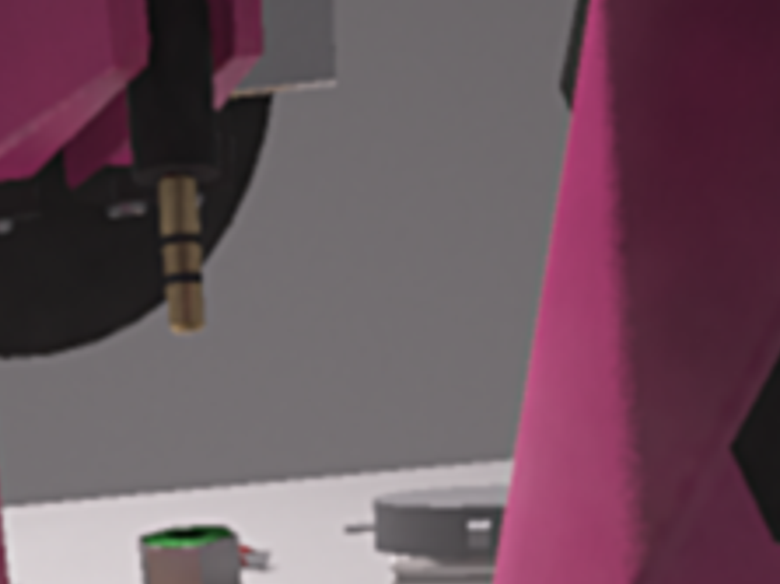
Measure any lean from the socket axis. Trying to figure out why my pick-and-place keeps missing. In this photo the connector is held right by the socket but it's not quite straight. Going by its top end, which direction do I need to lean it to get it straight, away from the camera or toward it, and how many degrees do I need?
Toward the camera, 9°
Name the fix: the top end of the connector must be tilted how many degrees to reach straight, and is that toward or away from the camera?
9 degrees toward the camera
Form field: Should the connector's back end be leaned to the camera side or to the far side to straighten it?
The back end should be leaned 9° to the camera side.
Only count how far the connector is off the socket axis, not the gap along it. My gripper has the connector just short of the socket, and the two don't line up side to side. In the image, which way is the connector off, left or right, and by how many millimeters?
Right, 2 mm
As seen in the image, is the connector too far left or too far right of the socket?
Too far right
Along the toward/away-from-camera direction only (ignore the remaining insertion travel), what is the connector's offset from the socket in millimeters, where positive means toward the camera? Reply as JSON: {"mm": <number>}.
{"mm": -5}
